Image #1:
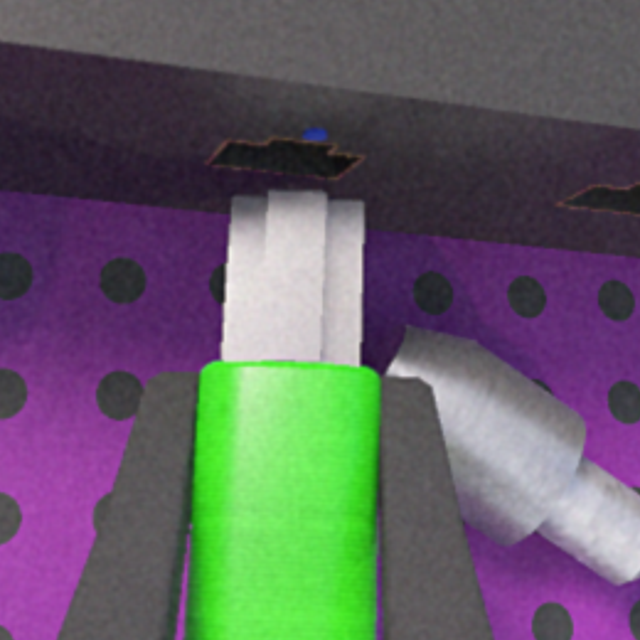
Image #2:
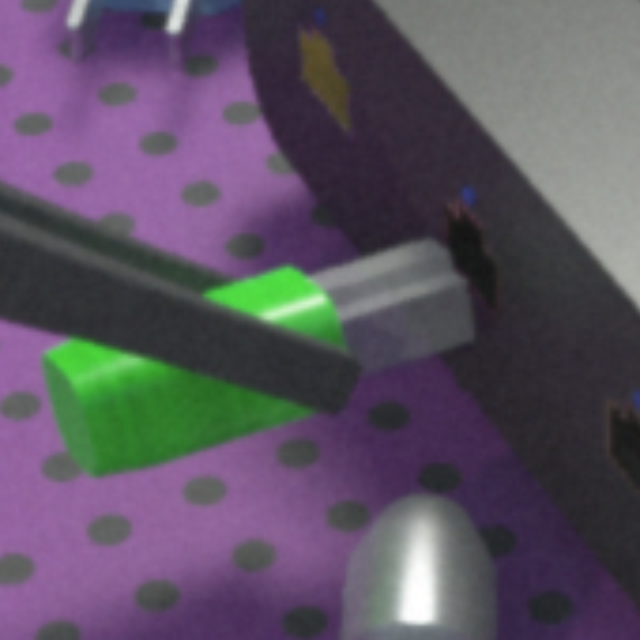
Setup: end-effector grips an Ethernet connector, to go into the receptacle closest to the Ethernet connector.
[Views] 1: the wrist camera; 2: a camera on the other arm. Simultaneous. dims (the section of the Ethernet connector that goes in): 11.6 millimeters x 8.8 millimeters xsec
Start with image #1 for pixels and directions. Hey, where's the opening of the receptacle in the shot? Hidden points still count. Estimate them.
[284, 160]
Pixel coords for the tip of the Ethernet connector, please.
[298, 207]
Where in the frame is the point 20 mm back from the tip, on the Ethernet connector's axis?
[288, 433]
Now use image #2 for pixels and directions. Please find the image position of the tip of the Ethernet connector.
[449, 292]
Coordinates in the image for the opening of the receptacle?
[472, 260]
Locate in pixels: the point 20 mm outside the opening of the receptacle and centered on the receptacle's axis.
[302, 319]
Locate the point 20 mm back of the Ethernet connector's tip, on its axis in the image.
[276, 348]
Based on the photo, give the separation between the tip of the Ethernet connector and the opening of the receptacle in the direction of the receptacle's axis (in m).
0.0038
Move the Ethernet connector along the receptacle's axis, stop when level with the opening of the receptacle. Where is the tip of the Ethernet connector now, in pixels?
[481, 281]
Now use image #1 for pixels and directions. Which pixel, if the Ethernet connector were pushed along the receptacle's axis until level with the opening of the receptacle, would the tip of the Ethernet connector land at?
[299, 167]
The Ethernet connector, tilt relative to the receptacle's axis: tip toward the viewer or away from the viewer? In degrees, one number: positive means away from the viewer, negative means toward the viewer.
1
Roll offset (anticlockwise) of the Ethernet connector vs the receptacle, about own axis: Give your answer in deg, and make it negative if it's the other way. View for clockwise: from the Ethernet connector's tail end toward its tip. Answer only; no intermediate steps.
19
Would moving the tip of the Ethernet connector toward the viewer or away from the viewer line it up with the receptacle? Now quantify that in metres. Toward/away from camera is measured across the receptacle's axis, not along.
0.0020 m toward
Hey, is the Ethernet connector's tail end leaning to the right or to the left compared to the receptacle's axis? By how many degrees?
1 degree left
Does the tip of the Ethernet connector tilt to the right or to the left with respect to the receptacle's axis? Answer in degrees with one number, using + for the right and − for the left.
1
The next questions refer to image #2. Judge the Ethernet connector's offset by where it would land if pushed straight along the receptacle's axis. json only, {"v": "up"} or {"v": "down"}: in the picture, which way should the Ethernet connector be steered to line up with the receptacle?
{"v": "up"}
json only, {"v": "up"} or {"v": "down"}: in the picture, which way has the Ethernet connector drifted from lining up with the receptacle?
{"v": "down"}
